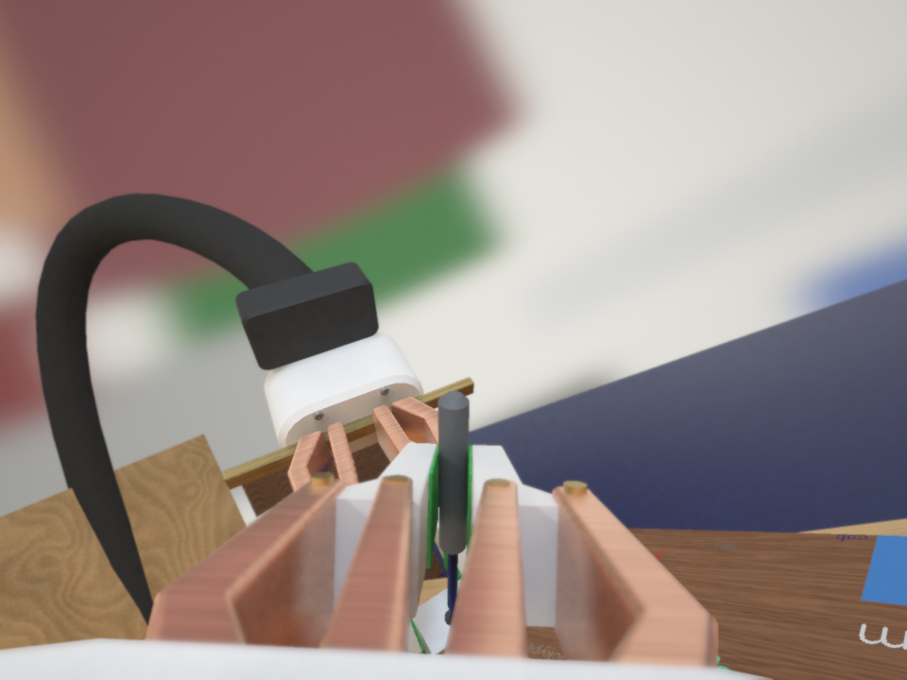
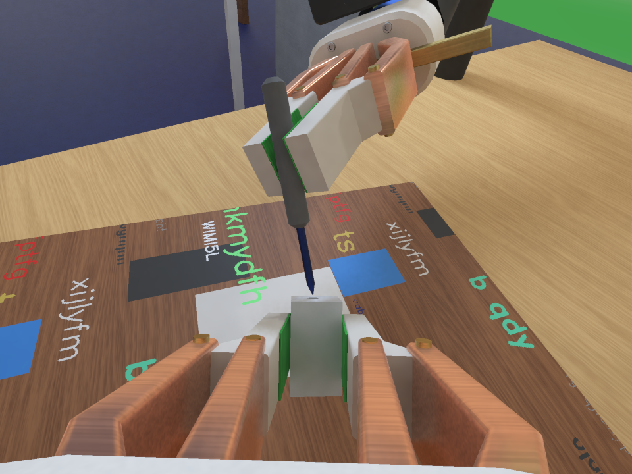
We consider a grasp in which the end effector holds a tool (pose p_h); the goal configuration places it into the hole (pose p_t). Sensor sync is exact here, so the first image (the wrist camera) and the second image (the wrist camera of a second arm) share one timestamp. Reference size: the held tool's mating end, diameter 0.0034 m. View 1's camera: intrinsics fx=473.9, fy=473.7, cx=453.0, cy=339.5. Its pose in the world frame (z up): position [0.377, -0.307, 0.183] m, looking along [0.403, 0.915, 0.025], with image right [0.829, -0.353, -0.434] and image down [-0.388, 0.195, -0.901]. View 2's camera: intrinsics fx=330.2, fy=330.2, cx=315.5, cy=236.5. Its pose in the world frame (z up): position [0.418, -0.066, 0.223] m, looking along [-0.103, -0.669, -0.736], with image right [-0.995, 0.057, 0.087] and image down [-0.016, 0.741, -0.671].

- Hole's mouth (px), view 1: [452, 617]
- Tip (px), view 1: [452, 615]
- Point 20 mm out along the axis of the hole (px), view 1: [451, 596]
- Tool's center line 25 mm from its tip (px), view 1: [452, 560]
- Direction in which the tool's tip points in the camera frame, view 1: [-0.01, 0.92, 0.38]
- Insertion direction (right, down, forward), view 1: [0.01, 0.73, 0.69]
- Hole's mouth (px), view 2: [313, 298]
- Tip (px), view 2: [312, 294]
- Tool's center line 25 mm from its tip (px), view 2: [302, 238]
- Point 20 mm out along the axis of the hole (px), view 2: [313, 250]
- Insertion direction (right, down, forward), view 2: [-0.01, 1.00, -0.04]
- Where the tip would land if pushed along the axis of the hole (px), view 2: [312, 298]
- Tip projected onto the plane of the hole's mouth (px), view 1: [452, 616]

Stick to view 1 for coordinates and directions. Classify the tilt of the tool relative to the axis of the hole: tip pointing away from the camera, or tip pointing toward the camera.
Toward

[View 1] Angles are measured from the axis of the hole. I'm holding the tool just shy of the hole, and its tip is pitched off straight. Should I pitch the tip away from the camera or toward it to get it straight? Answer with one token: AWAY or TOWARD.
AWAY

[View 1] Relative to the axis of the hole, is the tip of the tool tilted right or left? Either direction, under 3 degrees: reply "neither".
neither

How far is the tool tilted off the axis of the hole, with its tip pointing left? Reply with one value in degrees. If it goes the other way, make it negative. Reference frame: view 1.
1.3

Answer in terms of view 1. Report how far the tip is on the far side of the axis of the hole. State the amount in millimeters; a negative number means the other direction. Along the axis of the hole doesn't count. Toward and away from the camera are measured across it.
0

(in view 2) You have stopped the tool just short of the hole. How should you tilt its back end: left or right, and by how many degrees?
Right, 10.4°

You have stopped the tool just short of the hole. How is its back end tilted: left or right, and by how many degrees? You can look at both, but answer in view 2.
Left, 10.4°

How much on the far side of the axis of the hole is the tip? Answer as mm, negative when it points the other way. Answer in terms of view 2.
0

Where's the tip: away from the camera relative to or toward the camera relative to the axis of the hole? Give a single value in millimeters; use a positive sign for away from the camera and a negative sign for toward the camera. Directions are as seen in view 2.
0
